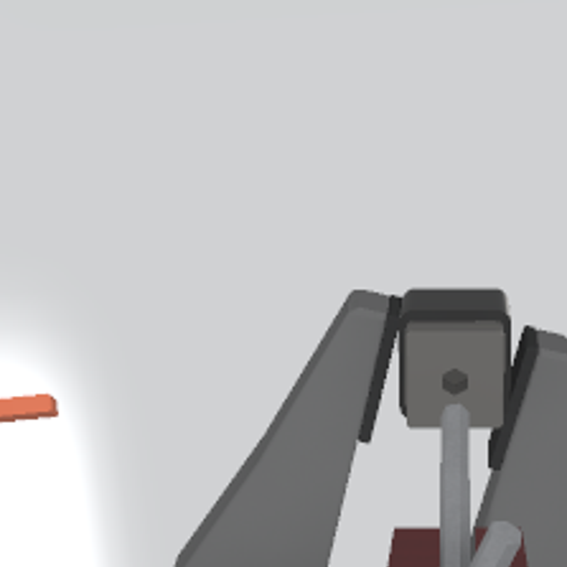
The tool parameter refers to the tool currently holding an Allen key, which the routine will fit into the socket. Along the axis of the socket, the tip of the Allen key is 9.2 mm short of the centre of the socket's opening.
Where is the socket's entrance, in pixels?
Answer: (454,381)
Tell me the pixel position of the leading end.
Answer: (455,413)
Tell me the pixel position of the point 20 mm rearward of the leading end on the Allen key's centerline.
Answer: (454,484)
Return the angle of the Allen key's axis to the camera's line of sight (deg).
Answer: 33
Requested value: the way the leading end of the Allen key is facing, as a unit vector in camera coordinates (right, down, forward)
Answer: [0.00, -0.64, 0.77]
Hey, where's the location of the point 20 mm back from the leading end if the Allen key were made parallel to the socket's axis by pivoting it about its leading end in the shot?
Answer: (455,459)
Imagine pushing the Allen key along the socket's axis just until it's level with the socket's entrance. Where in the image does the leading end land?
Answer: (455,395)
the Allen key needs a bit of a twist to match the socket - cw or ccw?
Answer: ccw
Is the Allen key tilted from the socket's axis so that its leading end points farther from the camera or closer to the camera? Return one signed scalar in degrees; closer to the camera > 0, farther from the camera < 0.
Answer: 13
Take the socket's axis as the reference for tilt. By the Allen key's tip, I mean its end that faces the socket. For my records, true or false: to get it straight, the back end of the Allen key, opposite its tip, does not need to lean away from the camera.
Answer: True
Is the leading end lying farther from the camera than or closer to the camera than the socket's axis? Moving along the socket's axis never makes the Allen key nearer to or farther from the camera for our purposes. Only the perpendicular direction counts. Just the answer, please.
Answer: farther
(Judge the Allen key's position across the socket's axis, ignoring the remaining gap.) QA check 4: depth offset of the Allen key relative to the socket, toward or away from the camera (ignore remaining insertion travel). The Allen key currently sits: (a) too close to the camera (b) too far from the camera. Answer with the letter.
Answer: b
